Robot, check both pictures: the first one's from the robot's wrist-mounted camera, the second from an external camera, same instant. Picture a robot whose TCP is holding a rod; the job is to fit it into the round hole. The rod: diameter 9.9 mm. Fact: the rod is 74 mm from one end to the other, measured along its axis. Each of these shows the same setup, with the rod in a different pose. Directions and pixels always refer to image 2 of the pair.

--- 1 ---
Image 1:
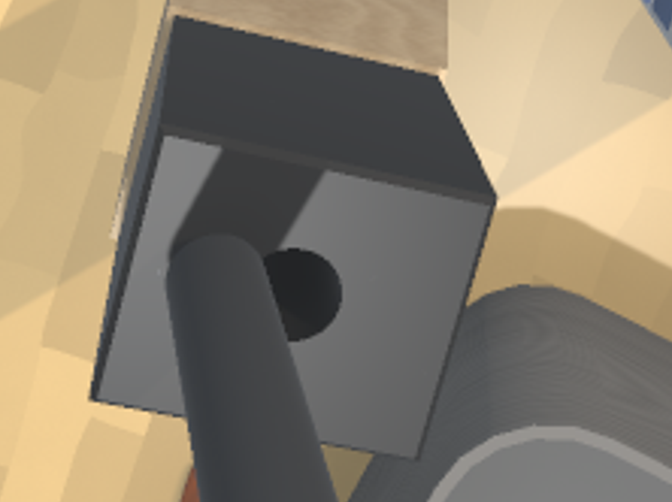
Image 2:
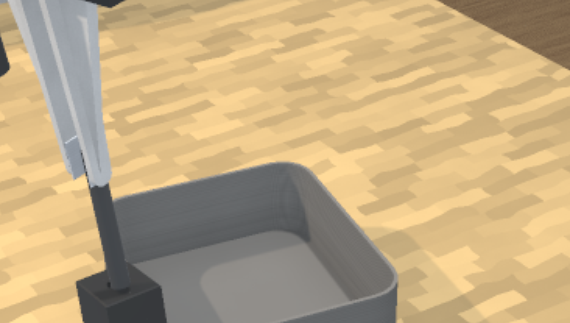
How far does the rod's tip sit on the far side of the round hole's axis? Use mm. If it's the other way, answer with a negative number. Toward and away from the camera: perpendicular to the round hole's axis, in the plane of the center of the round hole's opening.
-8
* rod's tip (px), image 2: [121, 287]
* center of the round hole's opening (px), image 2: [116, 283]
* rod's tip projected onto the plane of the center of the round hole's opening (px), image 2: [122, 290]
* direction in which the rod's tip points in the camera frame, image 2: [0.19, 0.95, 0.24]
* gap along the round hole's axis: 2 mm

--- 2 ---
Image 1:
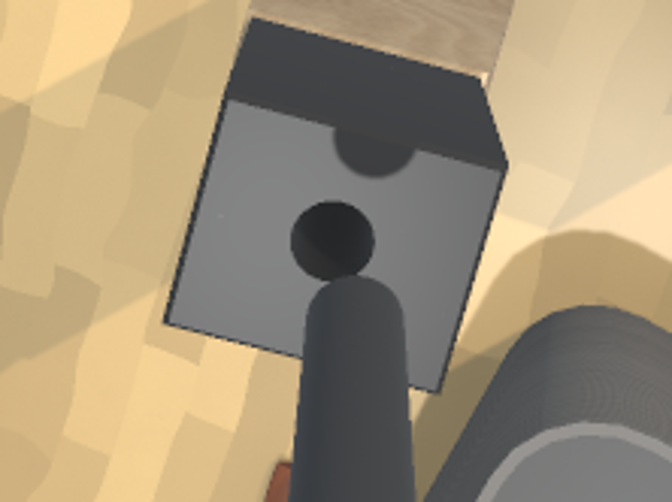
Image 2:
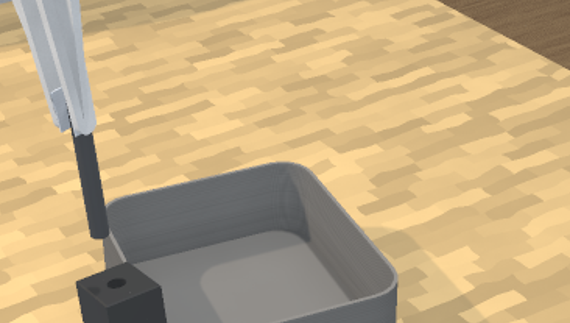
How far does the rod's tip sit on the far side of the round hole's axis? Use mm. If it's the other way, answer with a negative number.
1
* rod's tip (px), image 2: [100, 236]
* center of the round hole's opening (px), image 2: [116, 283]
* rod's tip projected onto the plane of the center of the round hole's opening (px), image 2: [109, 284]
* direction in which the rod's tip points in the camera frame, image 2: [0.13, 0.93, 0.35]
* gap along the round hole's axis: 27 mm
